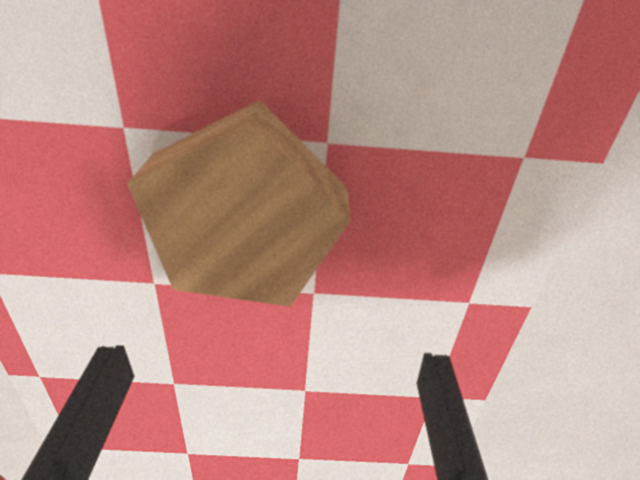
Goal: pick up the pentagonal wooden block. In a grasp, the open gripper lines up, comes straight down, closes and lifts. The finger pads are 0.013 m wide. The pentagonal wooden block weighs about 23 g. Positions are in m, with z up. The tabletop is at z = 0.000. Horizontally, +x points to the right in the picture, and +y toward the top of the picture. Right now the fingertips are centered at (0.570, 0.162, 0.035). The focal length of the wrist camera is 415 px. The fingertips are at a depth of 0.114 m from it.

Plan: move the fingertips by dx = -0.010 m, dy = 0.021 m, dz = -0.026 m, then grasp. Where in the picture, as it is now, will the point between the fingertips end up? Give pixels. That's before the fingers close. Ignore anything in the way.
(246, 246)

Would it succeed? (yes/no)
yes

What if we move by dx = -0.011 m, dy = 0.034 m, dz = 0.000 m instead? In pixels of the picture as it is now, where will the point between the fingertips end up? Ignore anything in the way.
(219, 265)

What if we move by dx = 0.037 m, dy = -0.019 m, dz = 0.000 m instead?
(403, 405)

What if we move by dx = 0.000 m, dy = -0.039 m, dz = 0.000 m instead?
(282, 441)

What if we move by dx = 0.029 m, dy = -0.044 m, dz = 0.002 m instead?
(370, 455)

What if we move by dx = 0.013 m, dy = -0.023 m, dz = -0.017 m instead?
(321, 367)

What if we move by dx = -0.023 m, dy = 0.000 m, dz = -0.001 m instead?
(193, 361)
